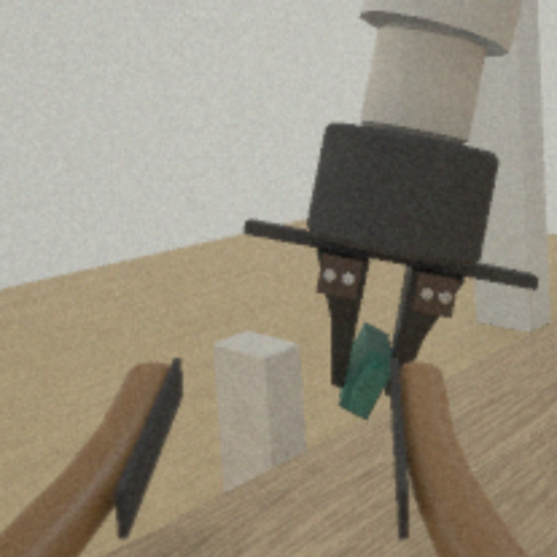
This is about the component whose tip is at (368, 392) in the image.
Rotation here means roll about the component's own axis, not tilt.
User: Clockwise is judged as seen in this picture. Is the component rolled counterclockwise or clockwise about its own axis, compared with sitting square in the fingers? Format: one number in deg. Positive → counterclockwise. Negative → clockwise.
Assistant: -16.4

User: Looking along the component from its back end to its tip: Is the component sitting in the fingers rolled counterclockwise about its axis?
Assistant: Yes
